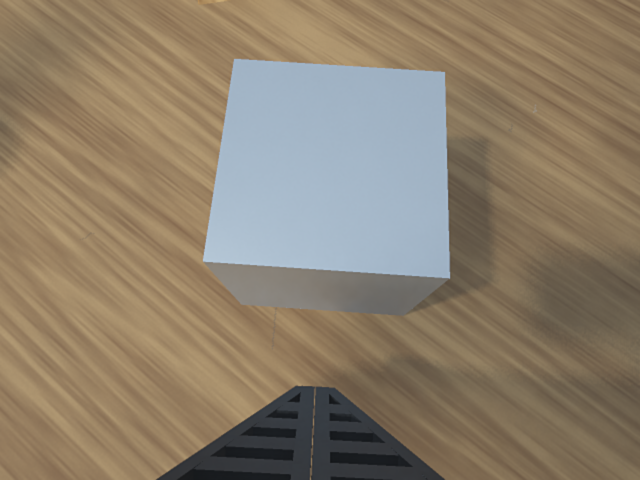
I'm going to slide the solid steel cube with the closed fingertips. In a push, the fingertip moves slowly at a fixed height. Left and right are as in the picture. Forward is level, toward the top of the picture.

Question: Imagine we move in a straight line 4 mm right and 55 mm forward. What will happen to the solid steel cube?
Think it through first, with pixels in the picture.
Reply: The push goes from (313, 417) to (328, 201).
In the picture, it goes mostly up.
The center of mass is at (329, 203). Projected to the push's height, it's at (331, 177).
The push's line passes through the center of mass.
Pushing up, through the center of mass, slides it with almost no turn.
Answer: It slides along with almost no turn.
